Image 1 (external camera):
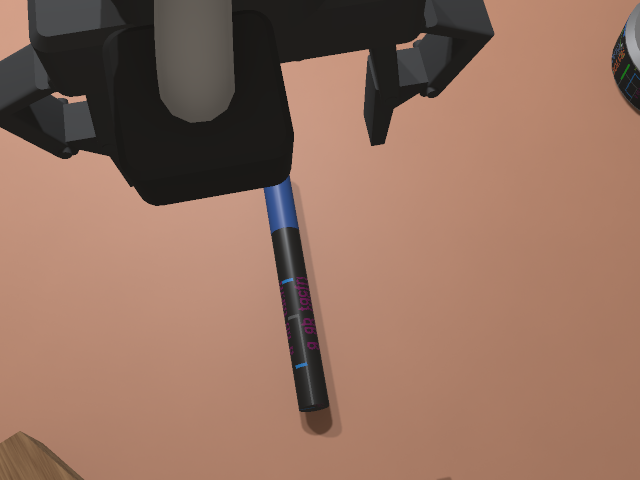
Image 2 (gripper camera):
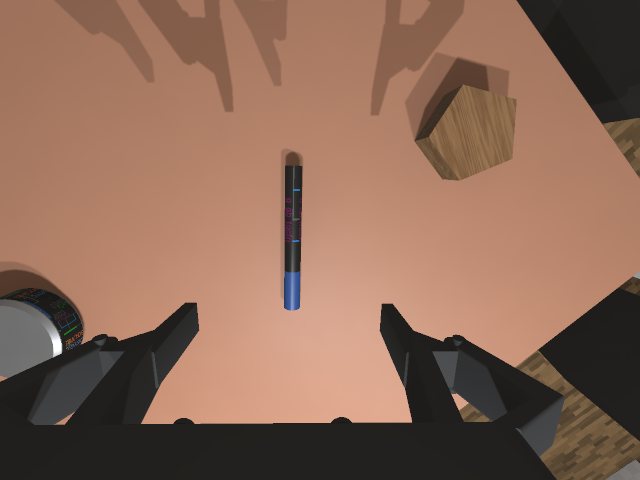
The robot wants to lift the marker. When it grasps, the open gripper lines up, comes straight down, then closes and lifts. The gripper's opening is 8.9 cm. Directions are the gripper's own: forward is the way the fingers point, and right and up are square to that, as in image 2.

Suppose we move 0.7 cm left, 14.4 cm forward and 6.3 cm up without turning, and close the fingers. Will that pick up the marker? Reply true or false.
true
